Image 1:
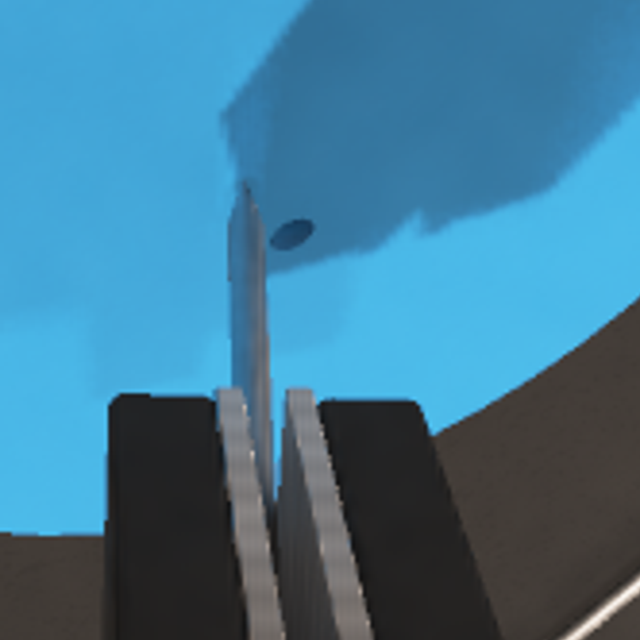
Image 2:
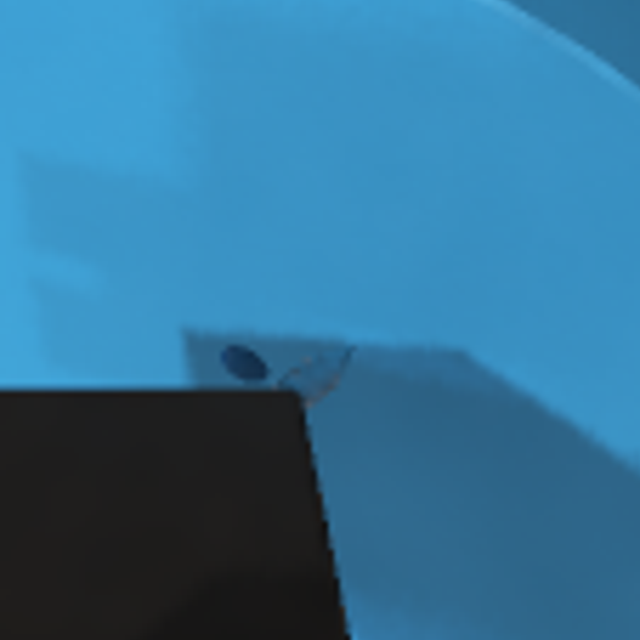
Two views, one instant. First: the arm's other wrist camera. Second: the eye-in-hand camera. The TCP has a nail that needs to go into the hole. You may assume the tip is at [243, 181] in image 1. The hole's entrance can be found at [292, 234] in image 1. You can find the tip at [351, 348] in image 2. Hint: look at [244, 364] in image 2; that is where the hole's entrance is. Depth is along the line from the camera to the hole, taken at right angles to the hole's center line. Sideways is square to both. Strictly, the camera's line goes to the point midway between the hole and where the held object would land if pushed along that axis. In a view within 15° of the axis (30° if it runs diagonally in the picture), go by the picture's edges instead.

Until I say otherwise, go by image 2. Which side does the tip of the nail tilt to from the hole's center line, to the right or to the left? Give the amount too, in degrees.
right, 13°

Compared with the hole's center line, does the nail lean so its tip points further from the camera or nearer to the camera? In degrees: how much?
further, 16°

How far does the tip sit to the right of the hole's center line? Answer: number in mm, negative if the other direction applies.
4.6

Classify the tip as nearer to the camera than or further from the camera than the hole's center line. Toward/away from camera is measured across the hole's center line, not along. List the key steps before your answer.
Image 2: tip at [351, 348], hole at [244, 364]
Image 1: tip at [243, 181], hole at [292, 234]
Let g be the gap along the axis, d the offset away from image 2's camera, and s the offset to the right in image 2
s ≈ 4.6 mm
In image 2 it looks -3.6 mm out along the axis: 0.81 g + 0.59 d - 0.01 s = -3.6
In image 1 it looks -1.0 mm across the axis (right is positive): 0.68 d + 0.73 s = -1.0
Solving: g = 0.3 mm, d = -6.4 mm
Answer: nearer

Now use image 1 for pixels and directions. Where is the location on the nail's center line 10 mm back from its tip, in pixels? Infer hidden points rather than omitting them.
[249, 329]

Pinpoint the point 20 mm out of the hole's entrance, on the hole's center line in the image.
[437, 501]

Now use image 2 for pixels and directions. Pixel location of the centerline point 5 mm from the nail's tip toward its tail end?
[305, 385]

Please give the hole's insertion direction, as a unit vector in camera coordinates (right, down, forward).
[0.46, -0.70, 0.55]

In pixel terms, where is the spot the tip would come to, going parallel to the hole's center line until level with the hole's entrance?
[352, 345]

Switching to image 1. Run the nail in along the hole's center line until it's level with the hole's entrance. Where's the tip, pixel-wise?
[242, 178]
